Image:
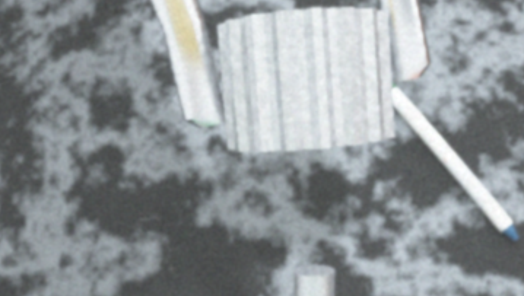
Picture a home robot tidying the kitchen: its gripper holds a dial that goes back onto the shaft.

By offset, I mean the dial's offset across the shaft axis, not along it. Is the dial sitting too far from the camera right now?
Yes

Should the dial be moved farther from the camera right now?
No

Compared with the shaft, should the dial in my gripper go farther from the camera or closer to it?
It should go closer to the camera.

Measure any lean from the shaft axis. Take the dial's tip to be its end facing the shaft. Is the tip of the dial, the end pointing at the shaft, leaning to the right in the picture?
Yes

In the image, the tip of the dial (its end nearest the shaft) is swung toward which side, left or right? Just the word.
right

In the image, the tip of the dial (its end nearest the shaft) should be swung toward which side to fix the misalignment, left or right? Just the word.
left
